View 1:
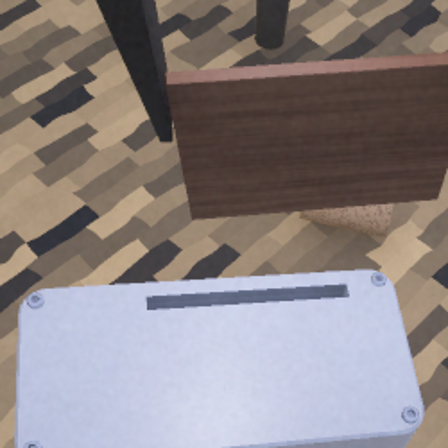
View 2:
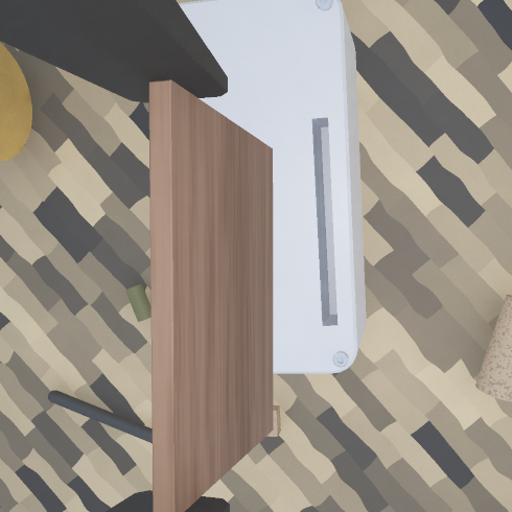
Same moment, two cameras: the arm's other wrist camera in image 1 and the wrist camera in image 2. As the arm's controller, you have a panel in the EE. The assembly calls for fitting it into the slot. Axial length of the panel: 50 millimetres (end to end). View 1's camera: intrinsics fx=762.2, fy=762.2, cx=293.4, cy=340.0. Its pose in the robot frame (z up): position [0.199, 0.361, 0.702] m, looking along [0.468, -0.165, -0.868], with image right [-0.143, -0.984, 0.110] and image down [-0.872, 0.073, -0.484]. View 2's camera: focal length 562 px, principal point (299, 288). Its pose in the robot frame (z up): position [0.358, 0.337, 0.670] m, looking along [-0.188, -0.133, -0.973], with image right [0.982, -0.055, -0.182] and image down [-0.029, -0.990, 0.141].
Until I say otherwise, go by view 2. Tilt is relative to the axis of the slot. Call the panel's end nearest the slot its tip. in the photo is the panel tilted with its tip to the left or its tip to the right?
right
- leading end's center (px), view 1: (315, 204)
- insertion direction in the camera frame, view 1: [-0.11, 0.48, 0.87]
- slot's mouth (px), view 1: (249, 296)

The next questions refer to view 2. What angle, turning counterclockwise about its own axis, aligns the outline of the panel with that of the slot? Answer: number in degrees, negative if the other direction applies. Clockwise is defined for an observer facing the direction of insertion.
+2
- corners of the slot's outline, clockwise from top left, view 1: (146, 296), (346, 283), (349, 296), (147, 310)
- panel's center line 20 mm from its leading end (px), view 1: (318, 157)
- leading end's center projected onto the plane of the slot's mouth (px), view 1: (292, 312)

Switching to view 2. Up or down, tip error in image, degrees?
Down 6°
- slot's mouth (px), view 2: (325, 224)

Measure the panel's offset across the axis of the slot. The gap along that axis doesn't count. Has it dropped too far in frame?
Yes

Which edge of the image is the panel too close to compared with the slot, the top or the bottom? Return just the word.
bottom
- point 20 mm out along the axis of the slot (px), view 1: (253, 262)
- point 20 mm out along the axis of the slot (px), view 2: (315, 226)
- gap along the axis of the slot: 56 mm
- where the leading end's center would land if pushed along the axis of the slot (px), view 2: (306, 266)
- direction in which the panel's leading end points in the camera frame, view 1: [-0.01, 0.41, 0.91]
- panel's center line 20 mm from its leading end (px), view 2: (234, 294)
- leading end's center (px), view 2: (266, 290)
